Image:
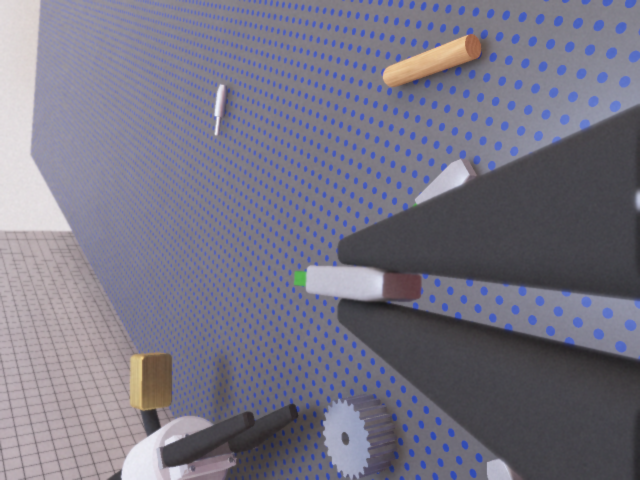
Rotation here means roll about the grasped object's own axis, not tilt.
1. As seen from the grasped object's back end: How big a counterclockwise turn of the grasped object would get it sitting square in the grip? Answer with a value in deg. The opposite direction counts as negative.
4
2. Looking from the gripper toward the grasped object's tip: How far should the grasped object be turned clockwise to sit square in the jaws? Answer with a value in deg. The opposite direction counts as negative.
-4
